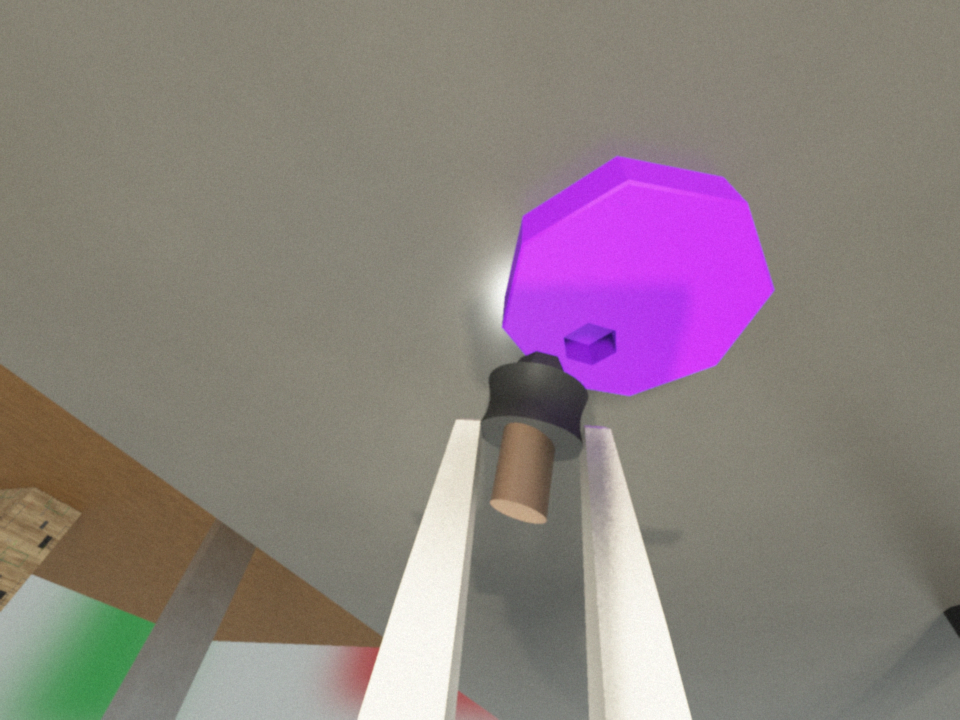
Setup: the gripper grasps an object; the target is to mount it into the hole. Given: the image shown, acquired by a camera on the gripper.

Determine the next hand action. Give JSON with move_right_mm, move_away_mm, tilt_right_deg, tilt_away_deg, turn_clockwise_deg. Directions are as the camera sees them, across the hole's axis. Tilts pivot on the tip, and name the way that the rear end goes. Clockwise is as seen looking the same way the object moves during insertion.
{"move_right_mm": 14.3, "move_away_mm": -1.2, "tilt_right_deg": 10, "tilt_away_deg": -15, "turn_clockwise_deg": 6}
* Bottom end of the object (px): (542, 362)
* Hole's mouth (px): (590, 344)
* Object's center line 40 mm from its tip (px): (520, 500)
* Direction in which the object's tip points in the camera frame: [0.20, -0.85, 0.48]
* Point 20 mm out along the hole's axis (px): (598, 395)
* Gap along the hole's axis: 4 mm
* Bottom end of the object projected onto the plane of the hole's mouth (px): (541, 352)
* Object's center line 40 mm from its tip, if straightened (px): (546, 485)
